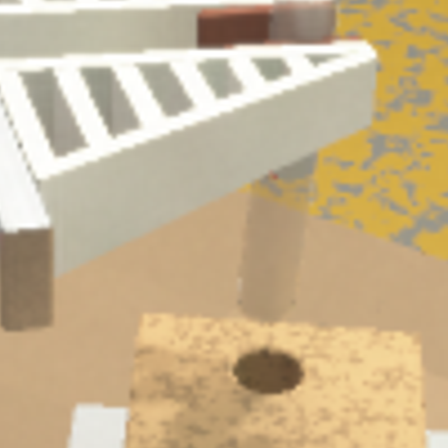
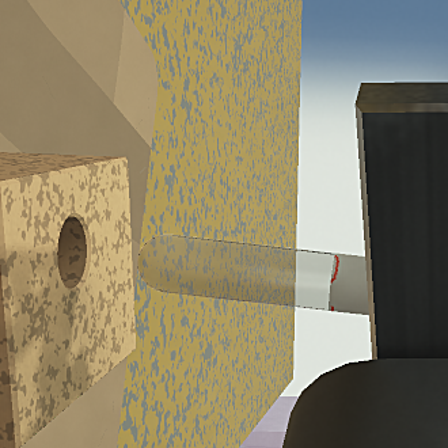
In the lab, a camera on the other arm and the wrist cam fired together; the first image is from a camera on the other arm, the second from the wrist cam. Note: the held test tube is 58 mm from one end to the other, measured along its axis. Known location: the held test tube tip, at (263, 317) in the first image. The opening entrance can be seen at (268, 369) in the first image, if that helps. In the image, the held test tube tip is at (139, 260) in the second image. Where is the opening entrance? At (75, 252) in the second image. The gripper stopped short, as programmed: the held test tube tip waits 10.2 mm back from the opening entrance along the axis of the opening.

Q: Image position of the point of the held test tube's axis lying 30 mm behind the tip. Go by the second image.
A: (338, 282)
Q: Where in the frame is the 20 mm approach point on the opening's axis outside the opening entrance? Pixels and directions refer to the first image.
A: (278, 262)
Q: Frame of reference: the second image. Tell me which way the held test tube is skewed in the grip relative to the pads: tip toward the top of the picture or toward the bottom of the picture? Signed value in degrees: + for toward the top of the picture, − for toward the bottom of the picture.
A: 8
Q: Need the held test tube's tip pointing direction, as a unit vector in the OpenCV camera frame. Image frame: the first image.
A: [-0.08, 0.73, 0.68]
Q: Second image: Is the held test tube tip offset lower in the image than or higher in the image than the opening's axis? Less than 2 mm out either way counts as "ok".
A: ok
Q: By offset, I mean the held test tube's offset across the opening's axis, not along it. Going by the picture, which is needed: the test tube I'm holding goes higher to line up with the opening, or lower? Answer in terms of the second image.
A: higher
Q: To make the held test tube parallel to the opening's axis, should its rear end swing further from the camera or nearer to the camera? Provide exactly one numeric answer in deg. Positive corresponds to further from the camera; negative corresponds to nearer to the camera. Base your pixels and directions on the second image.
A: -3
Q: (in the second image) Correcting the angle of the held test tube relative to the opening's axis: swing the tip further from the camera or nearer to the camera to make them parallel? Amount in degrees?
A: Further, 3 deg
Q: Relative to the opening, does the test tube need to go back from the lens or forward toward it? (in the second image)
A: Back from the lens, 1.4 mm.
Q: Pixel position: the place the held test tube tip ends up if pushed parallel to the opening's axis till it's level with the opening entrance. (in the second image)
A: (71, 257)
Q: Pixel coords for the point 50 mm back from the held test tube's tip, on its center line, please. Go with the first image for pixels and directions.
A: (302, 36)
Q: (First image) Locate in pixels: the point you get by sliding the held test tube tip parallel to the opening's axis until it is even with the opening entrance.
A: (258, 370)
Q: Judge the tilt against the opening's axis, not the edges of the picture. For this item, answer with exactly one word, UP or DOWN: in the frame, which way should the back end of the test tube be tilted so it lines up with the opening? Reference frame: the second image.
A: UP
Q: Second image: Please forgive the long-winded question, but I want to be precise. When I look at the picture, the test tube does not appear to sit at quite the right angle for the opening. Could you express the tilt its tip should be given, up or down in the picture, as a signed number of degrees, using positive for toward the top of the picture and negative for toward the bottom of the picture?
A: -4°
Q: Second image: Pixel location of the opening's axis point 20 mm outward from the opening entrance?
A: (207, 257)
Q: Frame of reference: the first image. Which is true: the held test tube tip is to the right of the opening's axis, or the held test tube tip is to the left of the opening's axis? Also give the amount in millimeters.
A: Left, 1.5 mm
